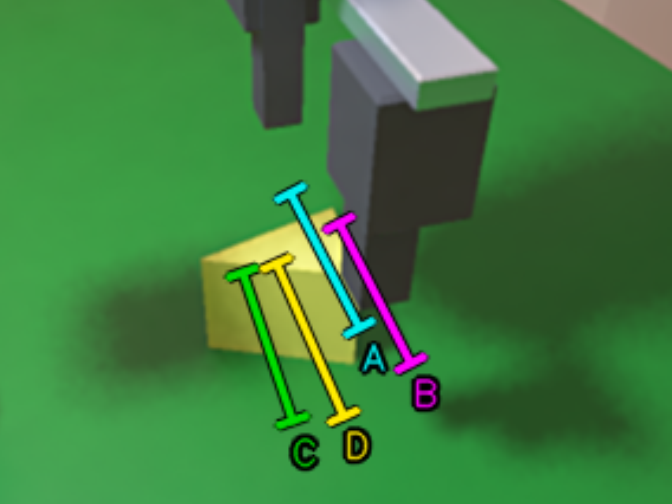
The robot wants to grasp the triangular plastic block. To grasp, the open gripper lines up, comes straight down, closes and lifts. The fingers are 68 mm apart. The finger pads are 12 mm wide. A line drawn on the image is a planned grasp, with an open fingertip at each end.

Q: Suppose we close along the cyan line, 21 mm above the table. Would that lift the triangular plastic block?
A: Yes
